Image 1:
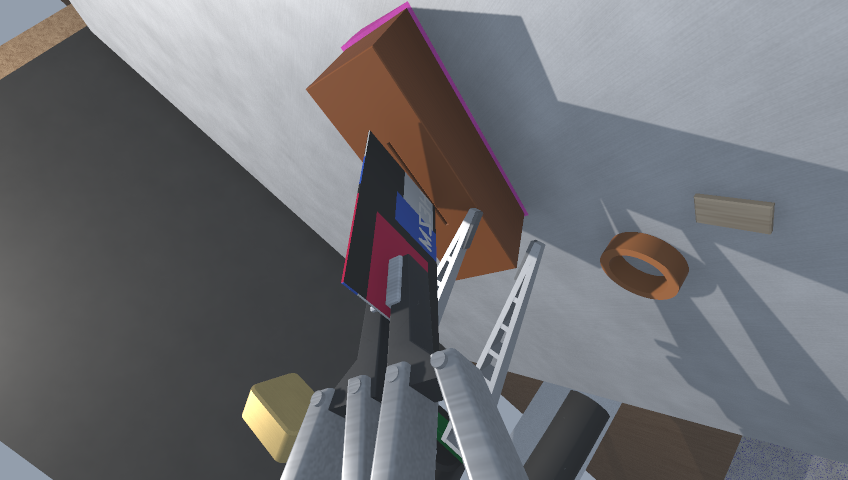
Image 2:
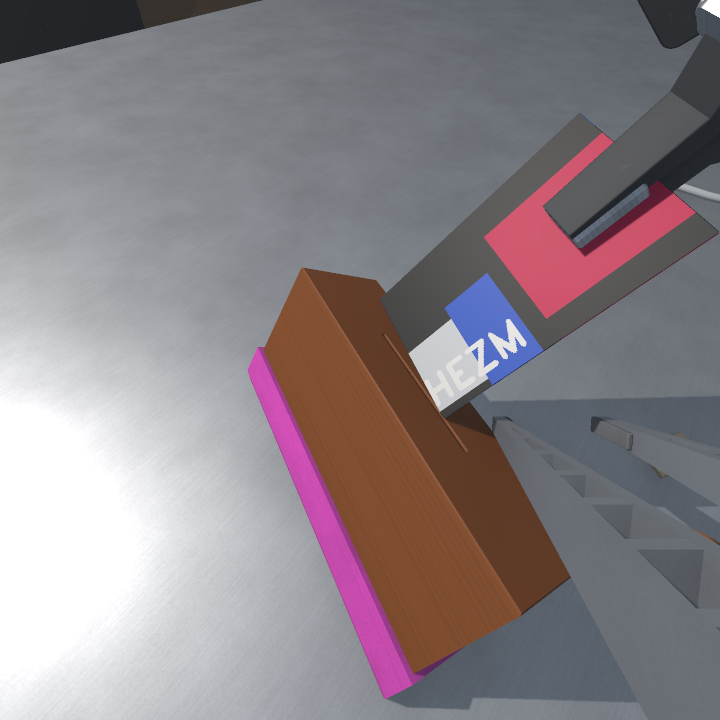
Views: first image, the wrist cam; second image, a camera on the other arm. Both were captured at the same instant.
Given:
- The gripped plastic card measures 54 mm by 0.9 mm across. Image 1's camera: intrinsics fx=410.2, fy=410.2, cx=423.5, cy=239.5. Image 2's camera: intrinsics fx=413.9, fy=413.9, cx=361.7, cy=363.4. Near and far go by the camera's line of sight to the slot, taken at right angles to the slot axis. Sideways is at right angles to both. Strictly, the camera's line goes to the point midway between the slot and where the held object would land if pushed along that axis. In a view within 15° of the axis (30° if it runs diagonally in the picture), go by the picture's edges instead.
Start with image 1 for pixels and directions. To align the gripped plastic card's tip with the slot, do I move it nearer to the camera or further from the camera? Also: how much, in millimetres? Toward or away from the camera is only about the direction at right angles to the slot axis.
further, 7.6 mm

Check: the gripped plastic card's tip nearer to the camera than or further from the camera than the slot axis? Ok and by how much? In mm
nearer, 7.6 mm

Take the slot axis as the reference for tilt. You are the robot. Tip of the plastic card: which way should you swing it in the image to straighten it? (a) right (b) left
a

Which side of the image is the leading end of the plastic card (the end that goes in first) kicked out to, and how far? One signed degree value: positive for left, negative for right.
13.8°

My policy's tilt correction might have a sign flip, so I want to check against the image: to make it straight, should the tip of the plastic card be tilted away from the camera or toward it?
The tip should be tilted toward the camera.

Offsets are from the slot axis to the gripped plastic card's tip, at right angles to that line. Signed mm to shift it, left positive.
-9.8 mm

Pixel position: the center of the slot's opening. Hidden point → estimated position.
(419, 186)

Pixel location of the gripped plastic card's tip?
(404, 172)

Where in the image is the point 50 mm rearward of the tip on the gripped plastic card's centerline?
(400, 247)

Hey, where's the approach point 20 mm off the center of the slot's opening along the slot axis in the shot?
(408, 212)

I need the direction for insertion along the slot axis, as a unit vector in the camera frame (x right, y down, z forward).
[0.26, -0.69, 0.67]

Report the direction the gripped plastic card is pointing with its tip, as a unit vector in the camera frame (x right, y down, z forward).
[0.00, -0.71, 0.70]

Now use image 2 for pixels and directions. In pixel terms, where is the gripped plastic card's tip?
(409, 354)

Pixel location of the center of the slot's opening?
(420, 386)

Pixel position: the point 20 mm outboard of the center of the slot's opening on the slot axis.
(453, 345)

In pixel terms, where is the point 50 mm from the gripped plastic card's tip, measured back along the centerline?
(527, 259)

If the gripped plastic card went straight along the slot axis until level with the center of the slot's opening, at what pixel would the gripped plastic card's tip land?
(403, 361)

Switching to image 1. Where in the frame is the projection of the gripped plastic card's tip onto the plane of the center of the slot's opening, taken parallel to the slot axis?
(406, 167)
